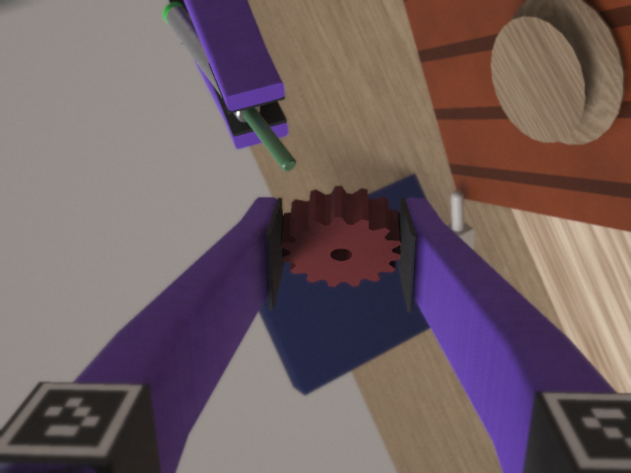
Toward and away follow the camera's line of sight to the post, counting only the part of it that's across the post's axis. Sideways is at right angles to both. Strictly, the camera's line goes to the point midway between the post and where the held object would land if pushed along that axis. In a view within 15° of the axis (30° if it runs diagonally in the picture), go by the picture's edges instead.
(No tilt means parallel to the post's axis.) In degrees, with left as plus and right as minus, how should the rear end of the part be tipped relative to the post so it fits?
-29°

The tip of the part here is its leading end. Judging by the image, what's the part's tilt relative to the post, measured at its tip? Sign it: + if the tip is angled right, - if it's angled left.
29°

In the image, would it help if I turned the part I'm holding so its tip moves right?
No

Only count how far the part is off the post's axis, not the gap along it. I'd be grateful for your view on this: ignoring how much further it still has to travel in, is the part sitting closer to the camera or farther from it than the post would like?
closer
